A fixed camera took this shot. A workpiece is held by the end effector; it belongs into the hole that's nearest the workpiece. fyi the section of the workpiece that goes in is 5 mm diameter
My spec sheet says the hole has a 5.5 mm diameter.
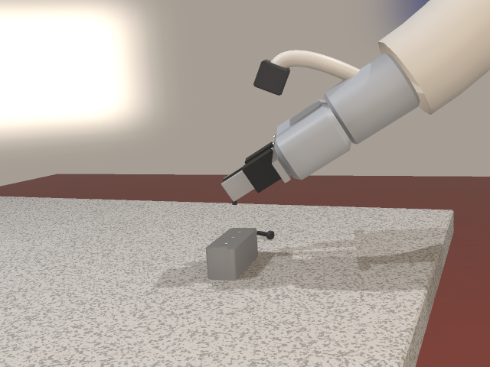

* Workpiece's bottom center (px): [234, 204]

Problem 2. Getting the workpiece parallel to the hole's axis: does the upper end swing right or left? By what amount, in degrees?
Unclear from this view: somewhere between 18 deg left and 28 deg right. A closer look or another angle would help.
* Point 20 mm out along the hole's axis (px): [237, 212]

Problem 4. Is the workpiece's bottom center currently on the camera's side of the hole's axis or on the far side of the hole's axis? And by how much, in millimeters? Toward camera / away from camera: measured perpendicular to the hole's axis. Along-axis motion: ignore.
Can't tell exactly from this view: somewhere between 2.0 mm to the camera's side and 14.0 mm to the far side. I'd look again from closer, or from another side.
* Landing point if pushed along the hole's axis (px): [236, 232]

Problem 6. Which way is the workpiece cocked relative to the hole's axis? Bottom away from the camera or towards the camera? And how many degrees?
Can't tell exactly from this view: somewhere between 34 deg towards and 11 deg away. I'd look again from closer, or from another side.
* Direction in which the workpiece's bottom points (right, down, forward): [0.06, 0.99, 0.16]
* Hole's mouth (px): [238, 232]
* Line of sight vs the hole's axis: 76 deg
